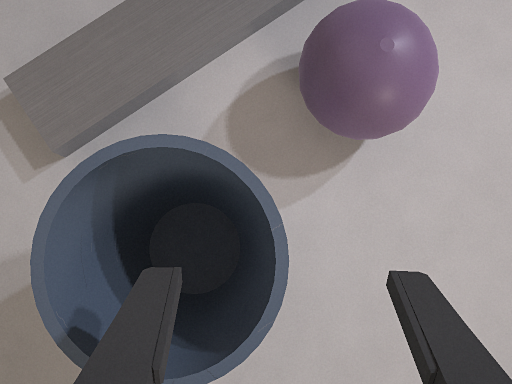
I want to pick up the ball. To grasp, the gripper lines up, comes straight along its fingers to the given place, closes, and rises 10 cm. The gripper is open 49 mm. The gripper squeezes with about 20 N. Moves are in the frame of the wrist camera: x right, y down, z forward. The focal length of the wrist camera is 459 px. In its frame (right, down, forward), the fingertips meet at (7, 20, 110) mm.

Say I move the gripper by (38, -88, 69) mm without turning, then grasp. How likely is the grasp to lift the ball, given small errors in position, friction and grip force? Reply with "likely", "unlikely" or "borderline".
unlikely

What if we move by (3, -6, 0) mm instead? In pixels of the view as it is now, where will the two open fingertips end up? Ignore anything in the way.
(195, 249) and (400, 252)

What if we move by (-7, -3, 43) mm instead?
(180, 241) and (327, 244)

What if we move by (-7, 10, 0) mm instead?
(151, 317) and (356, 319)
